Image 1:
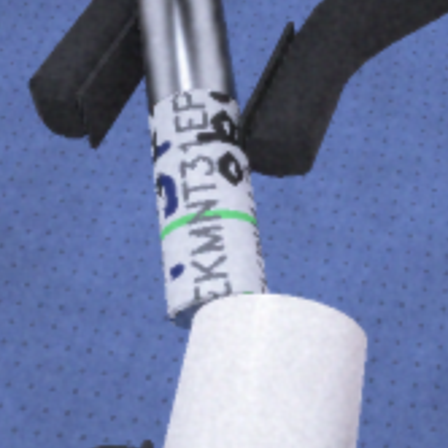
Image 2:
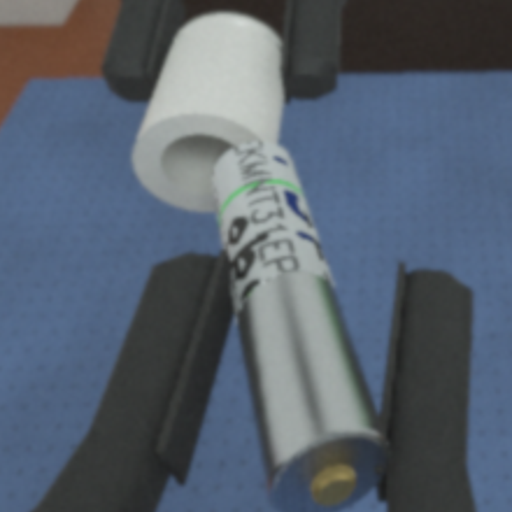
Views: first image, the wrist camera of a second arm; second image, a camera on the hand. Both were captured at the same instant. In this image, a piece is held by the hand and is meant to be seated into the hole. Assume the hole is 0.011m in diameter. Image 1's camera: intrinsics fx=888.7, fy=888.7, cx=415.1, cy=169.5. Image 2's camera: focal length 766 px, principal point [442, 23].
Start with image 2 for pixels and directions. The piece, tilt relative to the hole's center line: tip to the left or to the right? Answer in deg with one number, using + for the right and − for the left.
-14
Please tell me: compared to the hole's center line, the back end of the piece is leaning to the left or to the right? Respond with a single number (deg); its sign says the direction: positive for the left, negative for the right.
-14
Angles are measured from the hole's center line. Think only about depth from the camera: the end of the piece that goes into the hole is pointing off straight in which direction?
Away from the camera
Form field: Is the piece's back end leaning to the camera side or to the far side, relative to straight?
The back end leans 12° to the camera side.
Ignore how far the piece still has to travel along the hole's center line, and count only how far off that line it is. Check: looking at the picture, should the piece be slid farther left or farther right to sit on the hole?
Farther left
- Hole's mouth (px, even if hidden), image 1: [280, 335]
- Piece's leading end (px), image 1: [220, 314]
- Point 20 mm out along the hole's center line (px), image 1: [306, 178]
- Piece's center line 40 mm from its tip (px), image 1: [182, 15]
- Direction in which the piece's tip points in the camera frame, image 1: [0.22, 0.86, -0.45]
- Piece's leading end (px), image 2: [252, 173]
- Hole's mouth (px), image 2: [203, 165]
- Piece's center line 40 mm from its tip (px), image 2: [321, 436]
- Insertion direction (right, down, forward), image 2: [-0.07, -0.56, 0.83]
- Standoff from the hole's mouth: 1.9 mm
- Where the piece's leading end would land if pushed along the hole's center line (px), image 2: [254, 163]
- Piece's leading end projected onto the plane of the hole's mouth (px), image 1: [216, 330]
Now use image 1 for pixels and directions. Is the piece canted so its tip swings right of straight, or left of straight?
Right
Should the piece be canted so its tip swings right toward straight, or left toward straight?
Left
